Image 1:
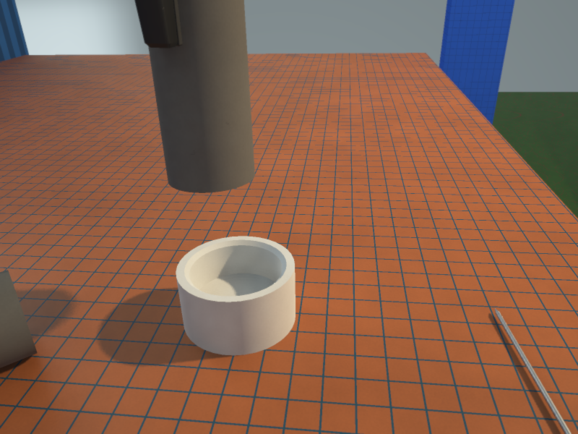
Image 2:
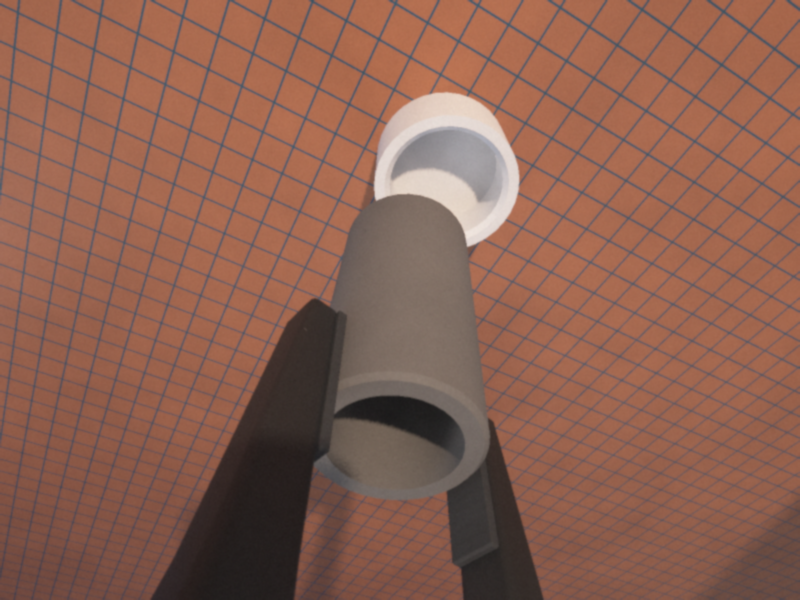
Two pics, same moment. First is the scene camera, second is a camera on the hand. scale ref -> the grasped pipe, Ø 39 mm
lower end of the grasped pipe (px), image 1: (211, 176)
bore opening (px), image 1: (235, 265)
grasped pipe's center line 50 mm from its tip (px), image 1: (200, 61)
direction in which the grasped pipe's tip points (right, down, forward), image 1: [0.03, 0.90, 0.43]
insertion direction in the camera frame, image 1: [0.02, 0.89, 0.46]
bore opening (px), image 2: (446, 188)
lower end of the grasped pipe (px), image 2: (406, 249)
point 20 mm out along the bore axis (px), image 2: (450, 211)
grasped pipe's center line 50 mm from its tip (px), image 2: (399, 349)
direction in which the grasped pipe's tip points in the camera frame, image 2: [0.04, -0.58, 0.82]
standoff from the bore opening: 39 mm
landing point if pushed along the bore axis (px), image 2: (405, 197)
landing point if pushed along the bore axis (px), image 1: (219, 251)
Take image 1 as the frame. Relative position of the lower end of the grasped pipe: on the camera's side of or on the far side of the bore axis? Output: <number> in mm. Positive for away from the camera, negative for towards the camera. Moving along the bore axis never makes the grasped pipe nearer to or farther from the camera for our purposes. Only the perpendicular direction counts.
+14
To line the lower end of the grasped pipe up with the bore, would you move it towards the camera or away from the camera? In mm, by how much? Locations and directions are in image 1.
towards, 14 mm
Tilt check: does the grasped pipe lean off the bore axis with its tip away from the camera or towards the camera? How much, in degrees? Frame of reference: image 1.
towards, 3°
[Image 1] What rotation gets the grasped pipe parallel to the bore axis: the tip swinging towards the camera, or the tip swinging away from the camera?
away
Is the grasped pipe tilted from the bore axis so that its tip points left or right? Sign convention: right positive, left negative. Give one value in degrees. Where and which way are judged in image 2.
+2
